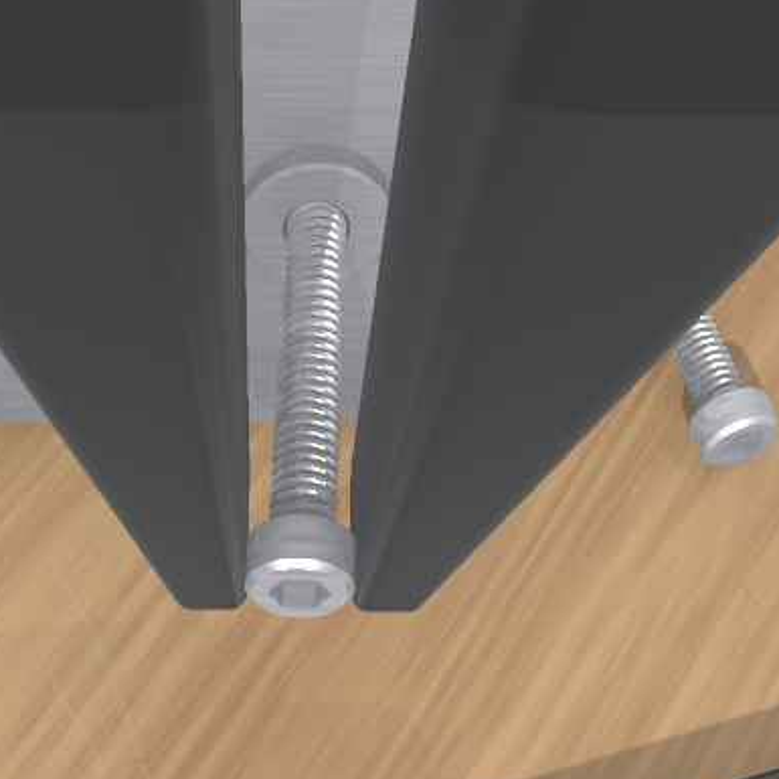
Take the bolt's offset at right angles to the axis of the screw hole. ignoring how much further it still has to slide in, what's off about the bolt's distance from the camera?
it's too close
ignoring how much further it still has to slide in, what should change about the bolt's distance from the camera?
make it farther
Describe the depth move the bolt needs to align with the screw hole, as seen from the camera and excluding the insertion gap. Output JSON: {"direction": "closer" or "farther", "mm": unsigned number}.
{"direction": "farther", "mm": 0.9}
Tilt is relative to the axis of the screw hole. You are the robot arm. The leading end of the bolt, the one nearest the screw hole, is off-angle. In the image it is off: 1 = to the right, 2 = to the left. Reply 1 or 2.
1
